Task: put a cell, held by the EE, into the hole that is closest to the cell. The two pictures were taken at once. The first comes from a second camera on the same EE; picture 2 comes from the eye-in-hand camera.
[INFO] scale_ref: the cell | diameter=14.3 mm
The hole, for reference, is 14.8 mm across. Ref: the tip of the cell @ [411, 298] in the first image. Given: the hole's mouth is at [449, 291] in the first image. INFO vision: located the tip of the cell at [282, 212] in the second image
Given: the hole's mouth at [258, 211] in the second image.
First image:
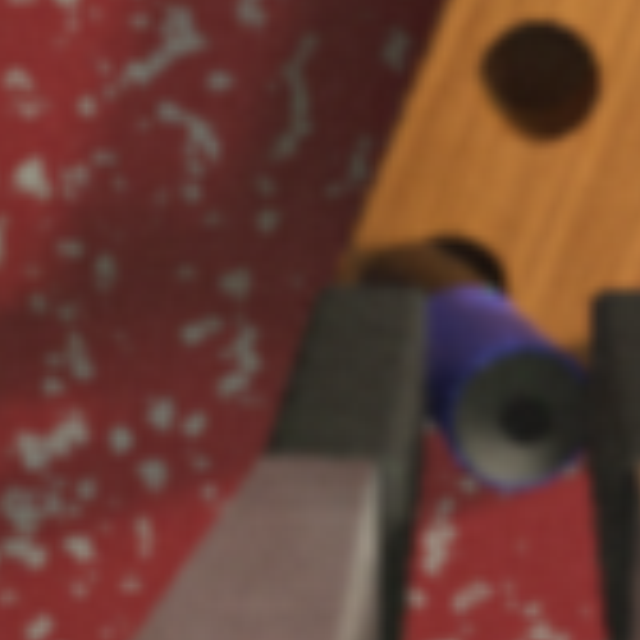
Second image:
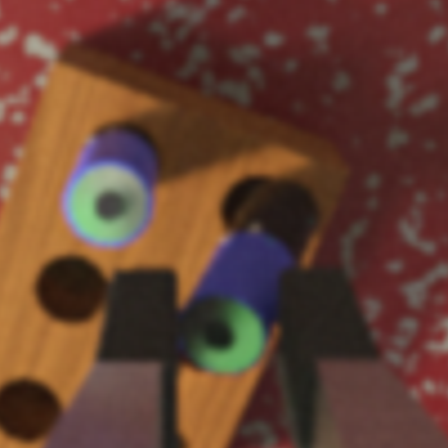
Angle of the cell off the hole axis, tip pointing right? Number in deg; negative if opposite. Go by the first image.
-14.1
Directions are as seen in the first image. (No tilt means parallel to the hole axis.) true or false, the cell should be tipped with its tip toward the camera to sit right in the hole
true
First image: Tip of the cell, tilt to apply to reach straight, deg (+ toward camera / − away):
8.4°
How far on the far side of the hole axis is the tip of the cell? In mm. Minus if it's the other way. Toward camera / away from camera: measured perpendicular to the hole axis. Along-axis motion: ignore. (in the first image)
0.9
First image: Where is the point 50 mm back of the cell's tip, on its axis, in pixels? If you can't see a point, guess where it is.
[522, 417]
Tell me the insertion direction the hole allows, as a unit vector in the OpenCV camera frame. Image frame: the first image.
[0.00, -0.34, 0.94]
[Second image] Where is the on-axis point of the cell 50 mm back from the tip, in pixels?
[220, 334]
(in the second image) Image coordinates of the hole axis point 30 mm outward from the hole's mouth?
[268, 260]
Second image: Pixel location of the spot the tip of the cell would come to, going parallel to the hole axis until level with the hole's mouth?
[282, 209]
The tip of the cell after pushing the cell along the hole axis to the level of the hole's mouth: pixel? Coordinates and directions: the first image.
[412, 293]
